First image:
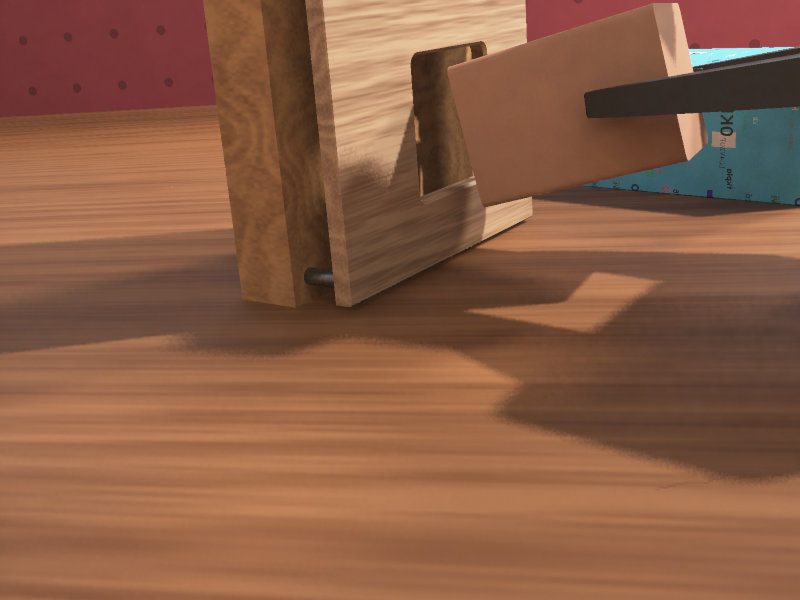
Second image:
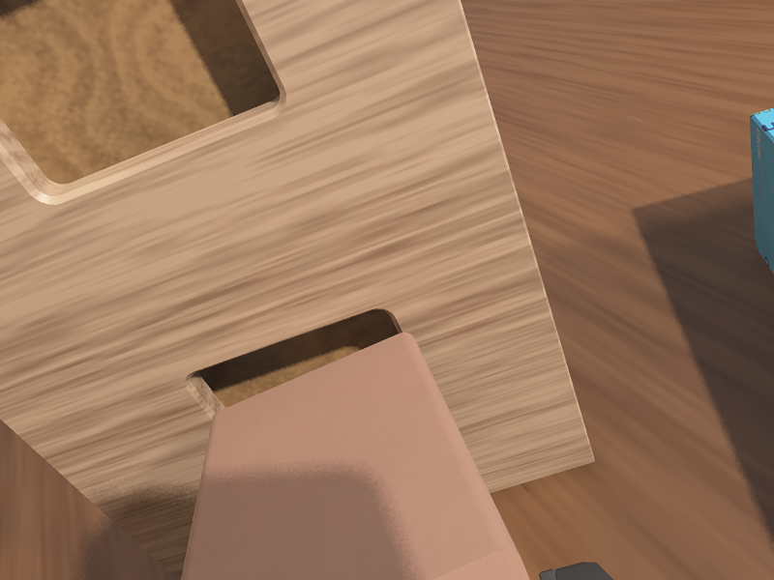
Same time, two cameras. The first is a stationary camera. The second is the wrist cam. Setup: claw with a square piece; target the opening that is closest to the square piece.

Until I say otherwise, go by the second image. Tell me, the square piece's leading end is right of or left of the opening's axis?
Right

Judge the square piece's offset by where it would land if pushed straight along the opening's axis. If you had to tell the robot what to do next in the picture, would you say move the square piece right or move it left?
I'd say move it left.

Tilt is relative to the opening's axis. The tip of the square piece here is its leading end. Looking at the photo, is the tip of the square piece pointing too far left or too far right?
It's pointing too far left.

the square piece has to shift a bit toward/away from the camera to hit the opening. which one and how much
toward, 2 mm

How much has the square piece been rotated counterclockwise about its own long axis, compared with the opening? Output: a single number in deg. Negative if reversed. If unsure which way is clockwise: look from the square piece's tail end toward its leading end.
-1

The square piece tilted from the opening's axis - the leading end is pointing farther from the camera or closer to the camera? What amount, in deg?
Farther, 16 deg

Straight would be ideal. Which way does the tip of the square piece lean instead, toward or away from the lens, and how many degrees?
Away from the lens, 16°
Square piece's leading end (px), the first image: (488, 130)
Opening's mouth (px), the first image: (454, 120)
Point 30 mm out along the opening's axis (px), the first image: (543, 121)
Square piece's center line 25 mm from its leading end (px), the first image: (566, 109)
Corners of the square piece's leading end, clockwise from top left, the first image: (445, 67), (494, 59), (525, 184), (482, 208)
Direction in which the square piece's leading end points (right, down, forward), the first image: [-0.87, 0.16, 0.47]
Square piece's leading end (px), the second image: (351, 456)
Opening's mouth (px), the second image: (327, 414)
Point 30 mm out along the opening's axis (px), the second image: (327, 543)
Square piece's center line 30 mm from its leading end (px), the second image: (371, 564)
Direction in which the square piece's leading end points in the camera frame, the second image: [-0.16, -0.32, 0.93]
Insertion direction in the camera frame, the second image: [-0.08, -0.58, 0.81]
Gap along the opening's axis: 10 mm
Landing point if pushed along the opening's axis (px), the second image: (350, 420)
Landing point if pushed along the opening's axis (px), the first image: (461, 130)

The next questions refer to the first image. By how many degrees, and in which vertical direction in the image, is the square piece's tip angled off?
15° down

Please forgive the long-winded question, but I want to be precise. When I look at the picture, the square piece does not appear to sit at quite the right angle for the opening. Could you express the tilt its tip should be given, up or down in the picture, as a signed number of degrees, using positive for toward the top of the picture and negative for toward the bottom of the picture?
+15°
